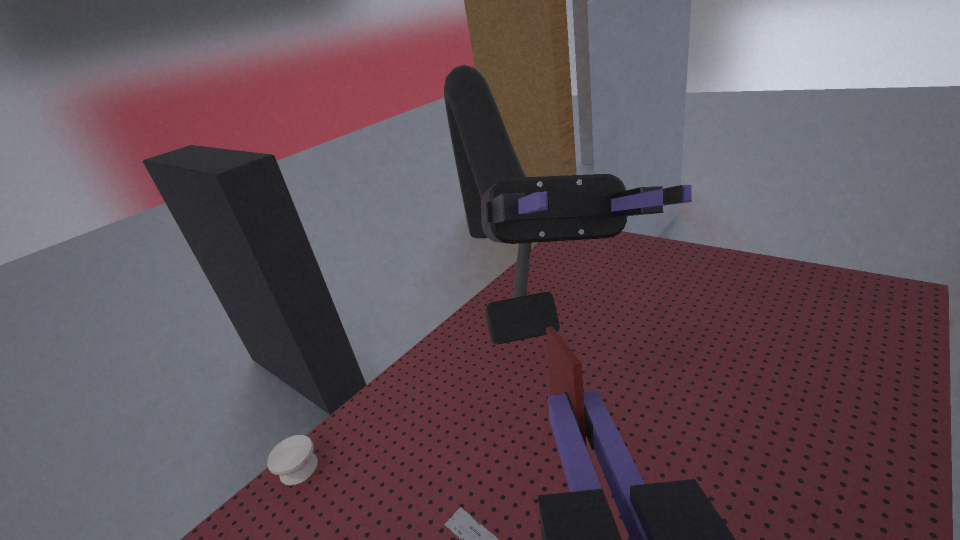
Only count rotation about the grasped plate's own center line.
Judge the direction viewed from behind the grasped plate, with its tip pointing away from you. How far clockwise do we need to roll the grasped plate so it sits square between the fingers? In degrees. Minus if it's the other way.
-2

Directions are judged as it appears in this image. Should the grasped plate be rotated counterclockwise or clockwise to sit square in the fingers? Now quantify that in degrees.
Counterclockwise, 2 degrees

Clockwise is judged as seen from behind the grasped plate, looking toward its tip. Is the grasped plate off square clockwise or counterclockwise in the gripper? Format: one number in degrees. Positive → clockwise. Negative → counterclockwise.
2
